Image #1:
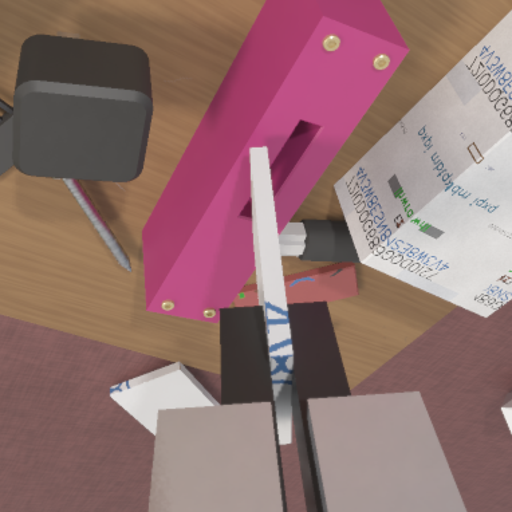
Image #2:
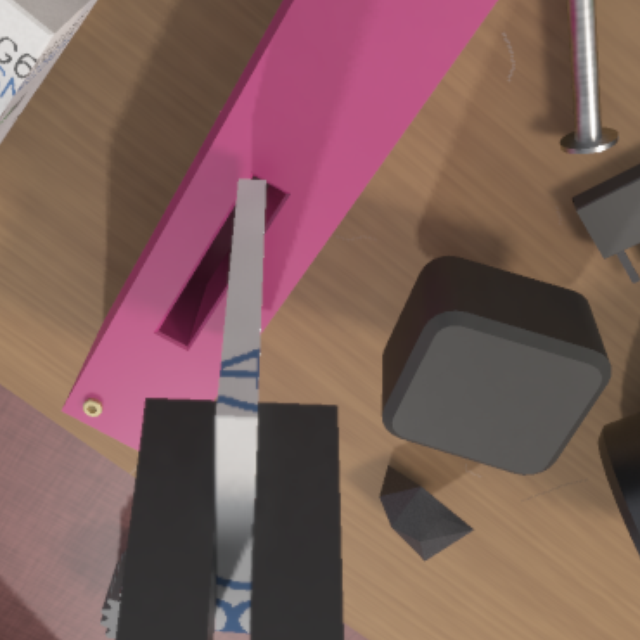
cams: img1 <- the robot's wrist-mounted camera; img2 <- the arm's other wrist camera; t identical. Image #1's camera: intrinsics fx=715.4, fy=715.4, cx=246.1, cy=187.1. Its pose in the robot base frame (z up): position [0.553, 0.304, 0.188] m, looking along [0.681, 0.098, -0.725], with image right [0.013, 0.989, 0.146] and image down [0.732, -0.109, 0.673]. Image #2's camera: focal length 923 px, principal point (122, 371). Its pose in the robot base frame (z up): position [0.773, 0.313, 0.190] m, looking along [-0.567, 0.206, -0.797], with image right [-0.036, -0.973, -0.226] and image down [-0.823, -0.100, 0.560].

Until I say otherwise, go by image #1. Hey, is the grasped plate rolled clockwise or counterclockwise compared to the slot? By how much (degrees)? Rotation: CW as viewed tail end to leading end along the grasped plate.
counterclockwise, 28°
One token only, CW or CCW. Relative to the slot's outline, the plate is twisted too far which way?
CCW
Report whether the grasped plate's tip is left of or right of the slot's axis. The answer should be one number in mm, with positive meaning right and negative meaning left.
-7
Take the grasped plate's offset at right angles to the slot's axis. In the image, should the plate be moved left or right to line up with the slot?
Right
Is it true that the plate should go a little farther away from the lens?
No
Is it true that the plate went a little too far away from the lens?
Yes
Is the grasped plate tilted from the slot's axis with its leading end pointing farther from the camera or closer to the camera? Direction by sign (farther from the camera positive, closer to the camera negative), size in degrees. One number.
1
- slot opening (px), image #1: (278, 174)
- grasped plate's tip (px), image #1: (259, 196)
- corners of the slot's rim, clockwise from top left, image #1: (301, 121), (321, 127), (259, 221), (239, 216)
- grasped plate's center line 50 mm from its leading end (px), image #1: (275, 343)
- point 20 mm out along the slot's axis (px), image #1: (292, 223)
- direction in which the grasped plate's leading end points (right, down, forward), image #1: [-0.06, -0.68, 0.73]
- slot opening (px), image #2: (217, 268)
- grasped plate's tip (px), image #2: (249, 273)
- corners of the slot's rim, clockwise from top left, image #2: (253, 176), (286, 194), (186, 348), (157, 332)
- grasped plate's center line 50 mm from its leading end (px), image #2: (239, 452)
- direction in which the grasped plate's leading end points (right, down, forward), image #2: [0.14, -0.57, 0.81]
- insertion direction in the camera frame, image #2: [0.23, -0.56, 0.80]
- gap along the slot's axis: 6 mm
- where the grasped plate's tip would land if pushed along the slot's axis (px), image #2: (253, 259)
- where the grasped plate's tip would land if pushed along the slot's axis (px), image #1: (256, 182)
